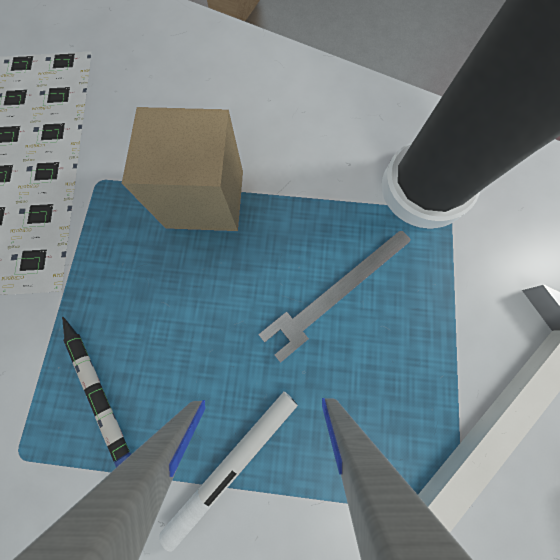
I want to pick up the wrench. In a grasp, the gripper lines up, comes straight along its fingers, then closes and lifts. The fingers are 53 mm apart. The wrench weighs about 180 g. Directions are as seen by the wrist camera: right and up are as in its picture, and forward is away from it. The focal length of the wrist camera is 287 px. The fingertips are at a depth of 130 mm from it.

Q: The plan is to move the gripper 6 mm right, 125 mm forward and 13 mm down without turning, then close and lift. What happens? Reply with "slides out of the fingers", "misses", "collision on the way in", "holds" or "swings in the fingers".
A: slides out of the fingers

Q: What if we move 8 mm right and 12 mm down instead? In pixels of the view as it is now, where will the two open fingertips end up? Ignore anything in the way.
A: (222, 431) and (339, 429)

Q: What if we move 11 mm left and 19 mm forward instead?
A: (194, 388) and (295, 386)
